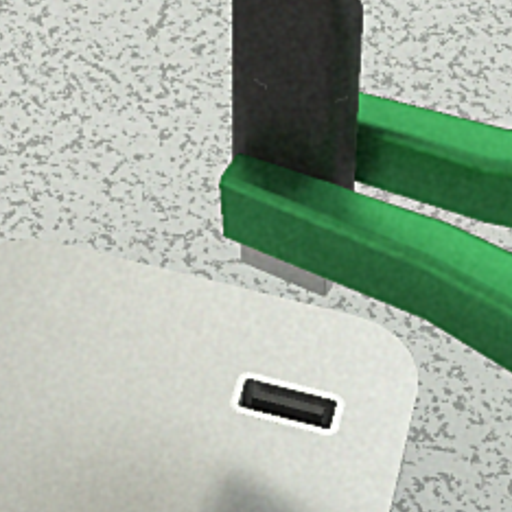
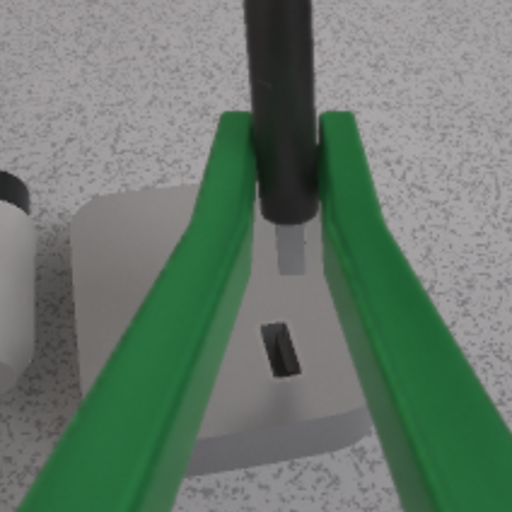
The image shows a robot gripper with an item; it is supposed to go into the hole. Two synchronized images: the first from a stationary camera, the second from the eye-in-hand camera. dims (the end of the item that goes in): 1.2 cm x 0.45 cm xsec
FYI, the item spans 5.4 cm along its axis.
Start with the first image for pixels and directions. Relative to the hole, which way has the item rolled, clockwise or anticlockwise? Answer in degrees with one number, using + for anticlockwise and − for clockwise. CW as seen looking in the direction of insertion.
-14
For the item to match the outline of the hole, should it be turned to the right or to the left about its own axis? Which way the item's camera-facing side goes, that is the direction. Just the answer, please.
right
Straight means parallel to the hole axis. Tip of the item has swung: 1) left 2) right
2
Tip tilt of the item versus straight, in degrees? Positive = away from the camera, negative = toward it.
+3°
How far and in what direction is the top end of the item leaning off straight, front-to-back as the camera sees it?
3° toward the camera
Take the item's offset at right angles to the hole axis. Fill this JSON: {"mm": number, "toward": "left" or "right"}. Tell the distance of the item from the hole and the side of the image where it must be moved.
{"mm": 2.0, "toward": "right"}
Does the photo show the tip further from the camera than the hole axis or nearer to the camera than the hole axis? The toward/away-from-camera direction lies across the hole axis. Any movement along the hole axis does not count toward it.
further
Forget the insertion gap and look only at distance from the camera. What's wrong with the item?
Too far from the camera.
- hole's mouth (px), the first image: (287, 403)
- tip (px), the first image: (290, 268)
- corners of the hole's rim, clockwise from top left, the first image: (245, 377), (338, 400), (330, 430), (236, 406)
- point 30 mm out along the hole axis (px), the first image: (308, 253)
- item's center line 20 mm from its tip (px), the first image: (293, 164)
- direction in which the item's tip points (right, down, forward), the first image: [0.07, 0.72, 0.69]
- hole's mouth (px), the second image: (280, 349)
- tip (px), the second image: (292, 250)
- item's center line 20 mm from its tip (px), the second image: (287, 155)
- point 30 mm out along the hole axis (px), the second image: (285, 237)
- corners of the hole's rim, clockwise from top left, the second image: (258, 325), (285, 321), (302, 374), (274, 379)
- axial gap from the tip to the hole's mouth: 24.2 mm
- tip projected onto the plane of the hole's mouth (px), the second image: (288, 338)
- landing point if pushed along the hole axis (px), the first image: (274, 387)
